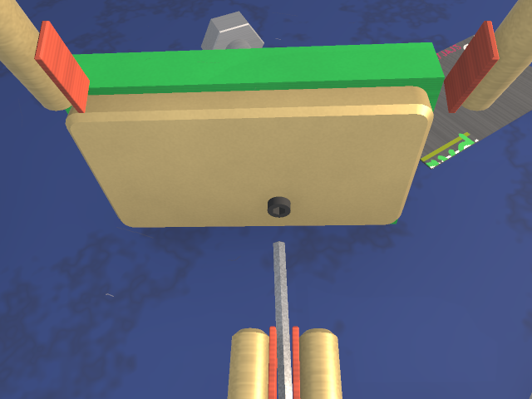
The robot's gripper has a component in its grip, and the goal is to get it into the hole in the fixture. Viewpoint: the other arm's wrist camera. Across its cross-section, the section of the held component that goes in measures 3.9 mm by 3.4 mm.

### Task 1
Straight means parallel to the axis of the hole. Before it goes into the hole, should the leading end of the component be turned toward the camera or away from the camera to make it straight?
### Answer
away
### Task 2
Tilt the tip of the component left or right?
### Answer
Right
